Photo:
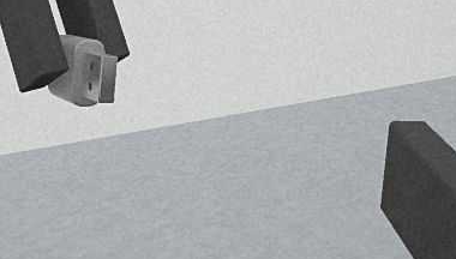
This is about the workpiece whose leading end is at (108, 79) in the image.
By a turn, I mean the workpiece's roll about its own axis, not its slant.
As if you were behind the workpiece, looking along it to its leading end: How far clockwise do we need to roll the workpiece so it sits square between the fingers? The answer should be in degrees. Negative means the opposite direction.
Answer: 13

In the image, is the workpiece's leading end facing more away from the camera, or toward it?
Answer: Toward

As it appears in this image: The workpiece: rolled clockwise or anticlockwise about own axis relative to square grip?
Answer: Clockwise
